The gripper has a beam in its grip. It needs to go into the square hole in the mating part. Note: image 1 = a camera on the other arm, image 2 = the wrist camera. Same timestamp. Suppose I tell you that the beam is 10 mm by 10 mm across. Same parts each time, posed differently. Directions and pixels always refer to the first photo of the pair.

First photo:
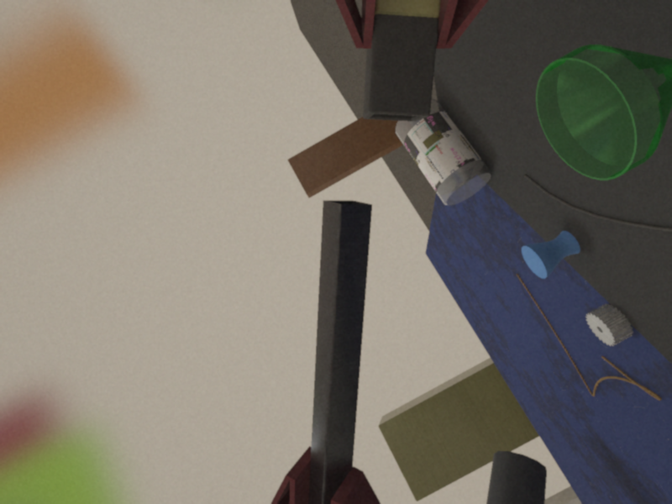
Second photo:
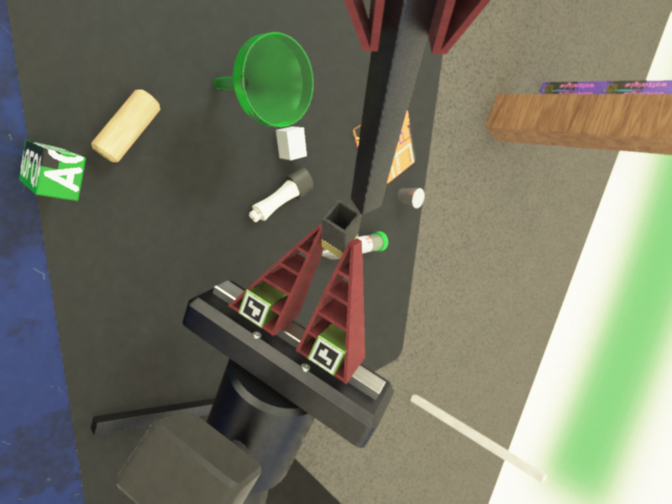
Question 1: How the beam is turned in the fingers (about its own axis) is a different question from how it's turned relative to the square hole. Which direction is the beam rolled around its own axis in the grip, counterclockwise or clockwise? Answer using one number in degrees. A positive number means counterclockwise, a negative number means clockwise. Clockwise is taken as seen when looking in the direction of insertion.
31

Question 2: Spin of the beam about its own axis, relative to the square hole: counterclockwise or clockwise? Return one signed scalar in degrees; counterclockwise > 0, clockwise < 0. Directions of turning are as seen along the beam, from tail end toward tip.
-26

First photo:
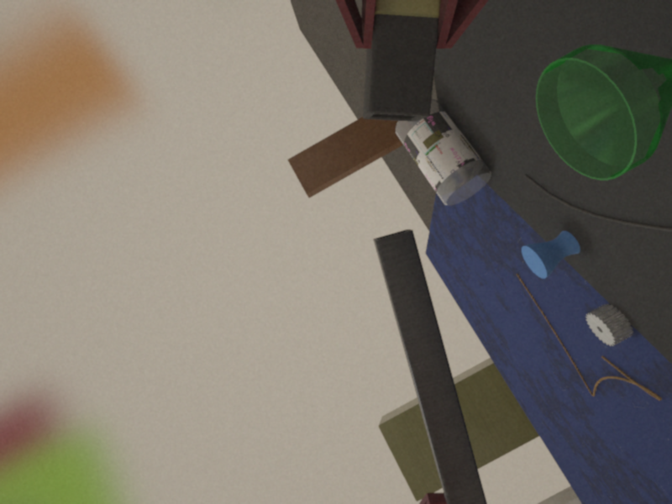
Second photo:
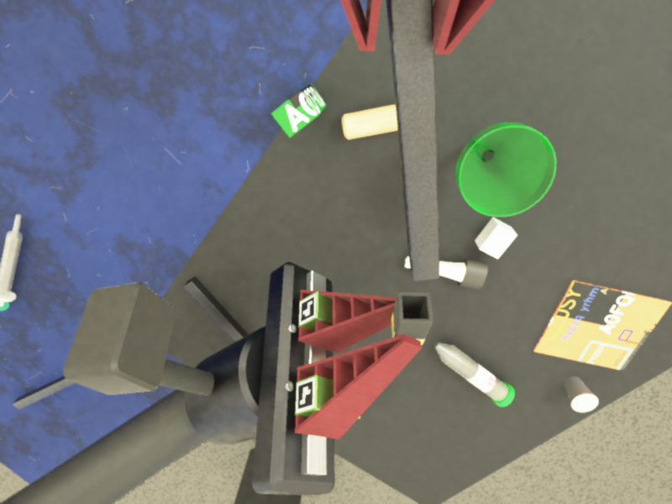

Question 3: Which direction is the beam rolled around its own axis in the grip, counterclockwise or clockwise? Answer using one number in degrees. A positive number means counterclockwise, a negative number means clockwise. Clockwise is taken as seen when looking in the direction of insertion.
0

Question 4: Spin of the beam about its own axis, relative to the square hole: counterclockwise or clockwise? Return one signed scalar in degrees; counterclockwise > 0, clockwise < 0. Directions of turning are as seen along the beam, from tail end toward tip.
3

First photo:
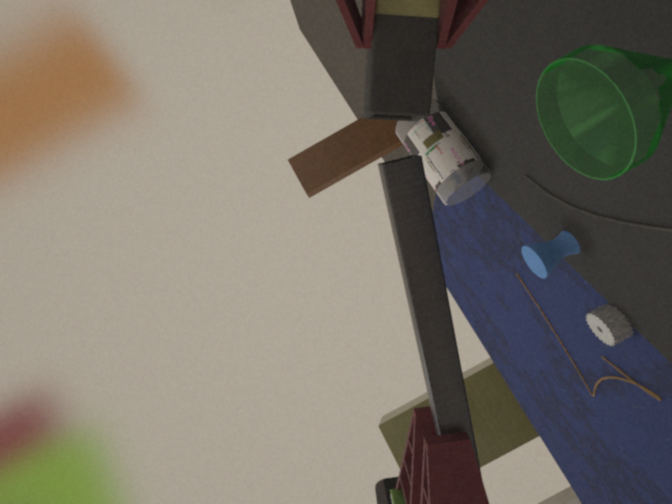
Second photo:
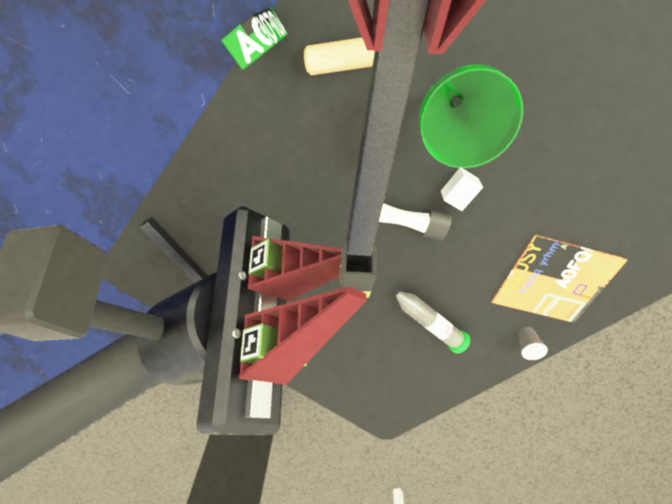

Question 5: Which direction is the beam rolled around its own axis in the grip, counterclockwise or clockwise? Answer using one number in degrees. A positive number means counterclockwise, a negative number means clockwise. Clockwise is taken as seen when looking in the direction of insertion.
0

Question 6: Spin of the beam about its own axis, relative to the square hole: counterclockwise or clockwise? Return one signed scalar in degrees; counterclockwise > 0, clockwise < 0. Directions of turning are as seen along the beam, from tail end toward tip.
1

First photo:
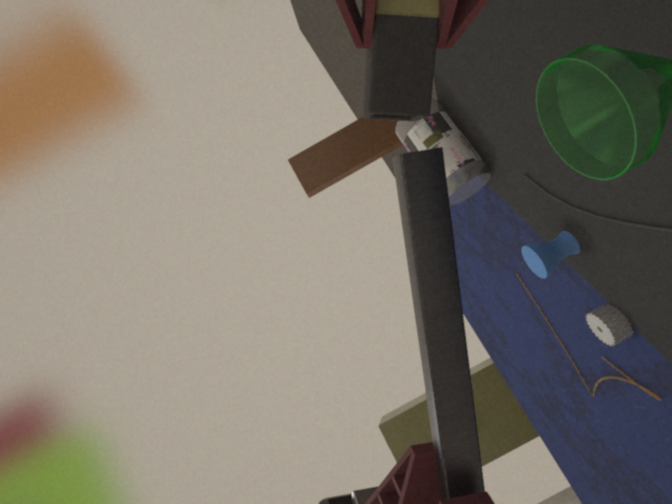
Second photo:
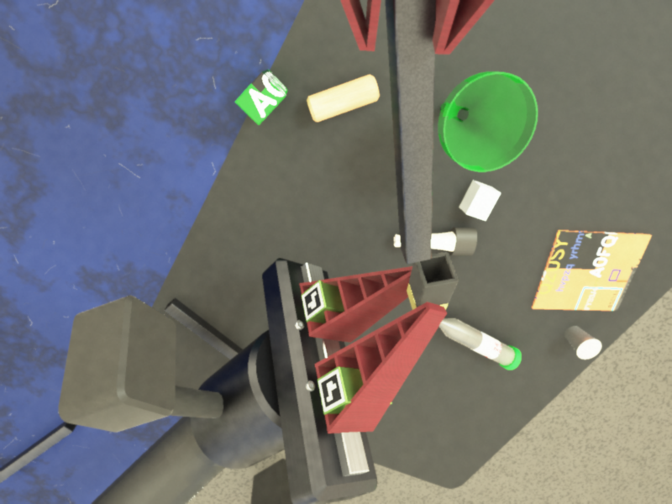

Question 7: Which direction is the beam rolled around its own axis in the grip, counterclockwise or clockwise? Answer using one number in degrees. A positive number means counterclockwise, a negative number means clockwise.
9

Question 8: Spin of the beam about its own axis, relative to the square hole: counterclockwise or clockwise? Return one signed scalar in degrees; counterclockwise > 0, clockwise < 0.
0

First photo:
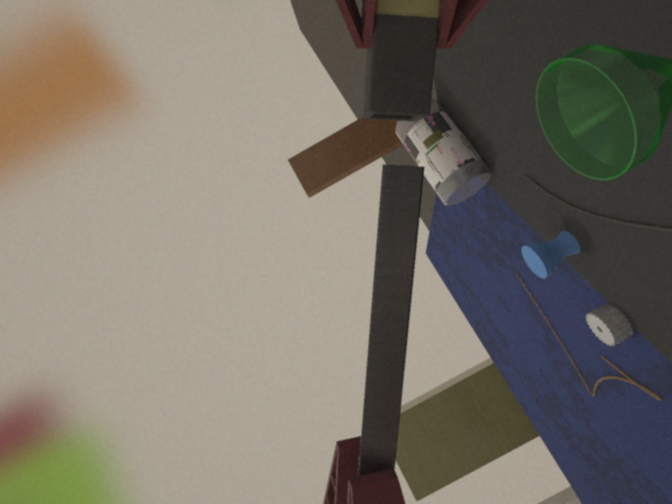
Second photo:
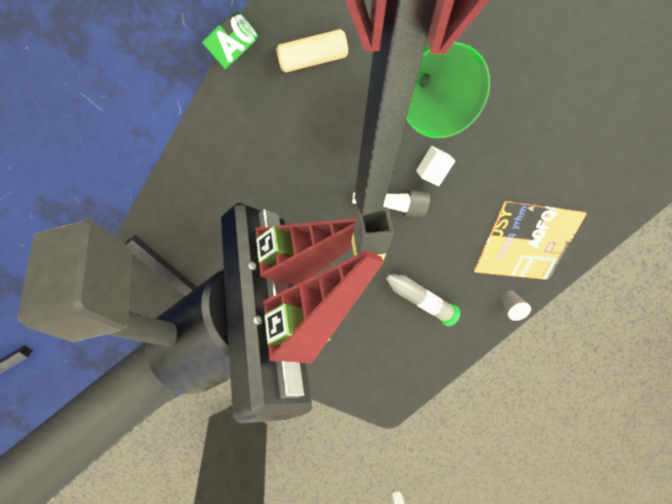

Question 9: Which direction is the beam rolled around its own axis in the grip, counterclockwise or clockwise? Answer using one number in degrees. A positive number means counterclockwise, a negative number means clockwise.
20

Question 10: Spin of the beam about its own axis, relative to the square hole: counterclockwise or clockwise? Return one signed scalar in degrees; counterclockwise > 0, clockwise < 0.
11
